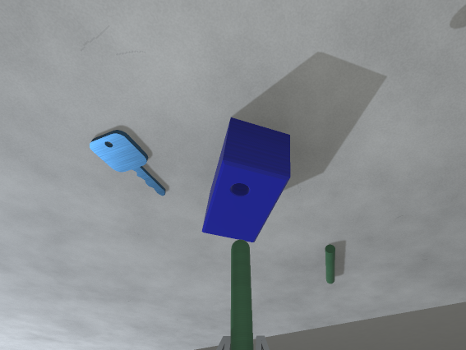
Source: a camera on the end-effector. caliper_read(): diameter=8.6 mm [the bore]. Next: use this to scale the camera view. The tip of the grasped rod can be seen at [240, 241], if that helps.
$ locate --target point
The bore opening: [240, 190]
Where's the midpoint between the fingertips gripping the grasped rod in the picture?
[244, 338]
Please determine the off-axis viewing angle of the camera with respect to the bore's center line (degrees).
49°
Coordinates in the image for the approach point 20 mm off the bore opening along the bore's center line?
[235, 225]
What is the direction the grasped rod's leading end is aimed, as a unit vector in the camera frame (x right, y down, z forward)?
[-0.08, -0.78, 0.62]
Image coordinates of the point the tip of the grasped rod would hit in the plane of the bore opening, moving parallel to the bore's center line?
[245, 192]
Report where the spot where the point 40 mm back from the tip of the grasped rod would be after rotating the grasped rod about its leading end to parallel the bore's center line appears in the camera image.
[229, 343]
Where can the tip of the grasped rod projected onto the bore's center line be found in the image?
[234, 238]
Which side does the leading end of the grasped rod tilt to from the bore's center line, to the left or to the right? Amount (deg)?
left, 6°
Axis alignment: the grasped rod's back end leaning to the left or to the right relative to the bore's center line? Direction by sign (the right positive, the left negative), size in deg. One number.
6
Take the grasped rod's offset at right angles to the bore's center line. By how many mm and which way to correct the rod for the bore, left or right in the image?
3 mm left
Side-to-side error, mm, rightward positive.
3 mm
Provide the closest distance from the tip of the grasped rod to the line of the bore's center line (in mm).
3 mm
